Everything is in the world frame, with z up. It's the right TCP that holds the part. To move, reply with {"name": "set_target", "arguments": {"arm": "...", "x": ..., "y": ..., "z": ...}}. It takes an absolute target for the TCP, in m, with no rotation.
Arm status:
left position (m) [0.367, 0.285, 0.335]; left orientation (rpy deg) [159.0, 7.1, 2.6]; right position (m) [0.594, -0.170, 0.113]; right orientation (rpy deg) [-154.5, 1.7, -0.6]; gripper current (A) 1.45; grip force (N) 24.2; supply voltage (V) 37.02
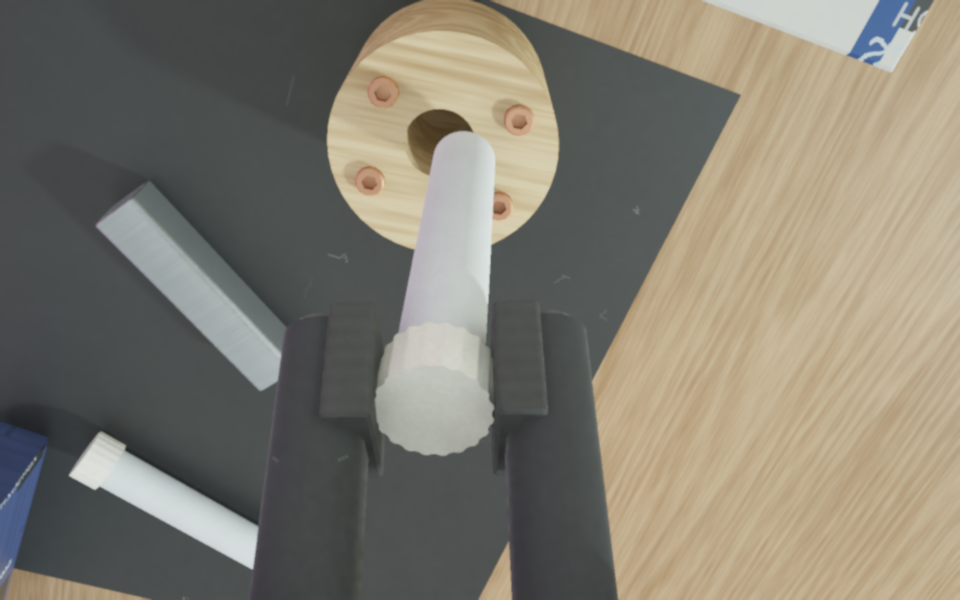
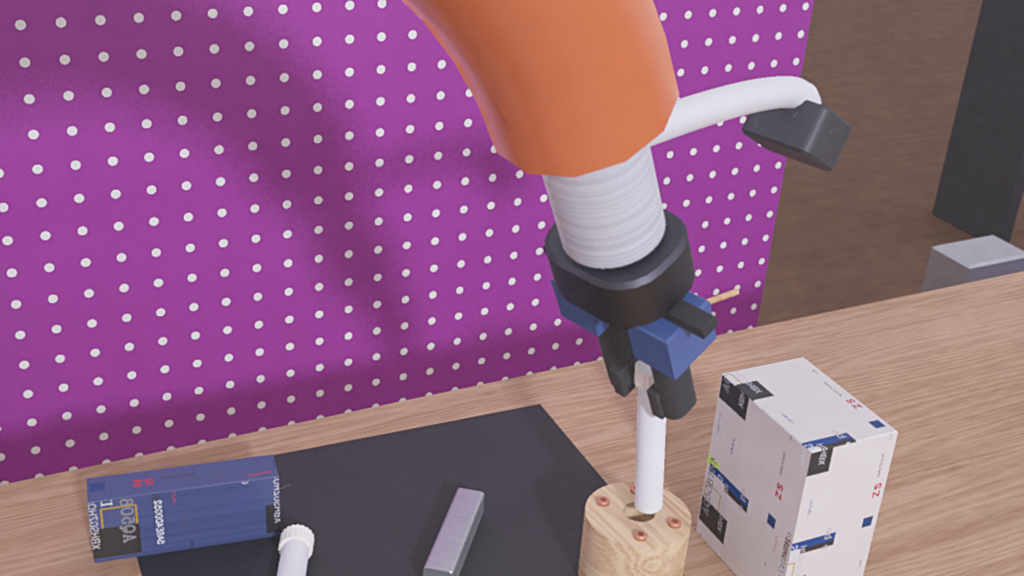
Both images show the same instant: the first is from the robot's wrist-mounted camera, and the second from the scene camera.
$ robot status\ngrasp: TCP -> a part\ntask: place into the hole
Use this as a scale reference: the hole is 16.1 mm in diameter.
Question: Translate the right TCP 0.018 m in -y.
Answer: {"name": "set_target", "arguments": {"arm": "right", "x": 0.594, "y": -0.188, "z": 0.113}}
